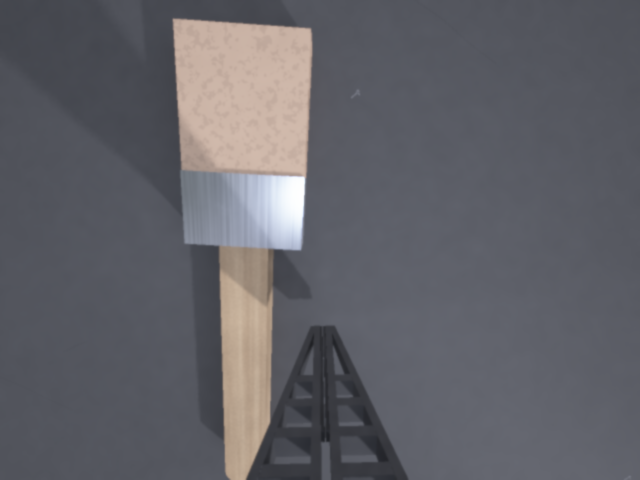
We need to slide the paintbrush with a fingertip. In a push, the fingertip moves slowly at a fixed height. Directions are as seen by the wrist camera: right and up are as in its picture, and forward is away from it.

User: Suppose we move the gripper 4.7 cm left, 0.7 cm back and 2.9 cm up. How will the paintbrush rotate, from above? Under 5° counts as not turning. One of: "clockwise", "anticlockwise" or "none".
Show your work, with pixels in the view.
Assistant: The push goes from (322, 329) to (203, 261).
In the view, it goes mostly left.
The center of mass is at (247, 252).
The push's line passes below the center of mass.
Pushing left, below the center of mass, turns it clockwise.
Answer: clockwise

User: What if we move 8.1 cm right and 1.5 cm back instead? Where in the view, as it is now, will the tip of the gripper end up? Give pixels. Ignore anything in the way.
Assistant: (547, 344)
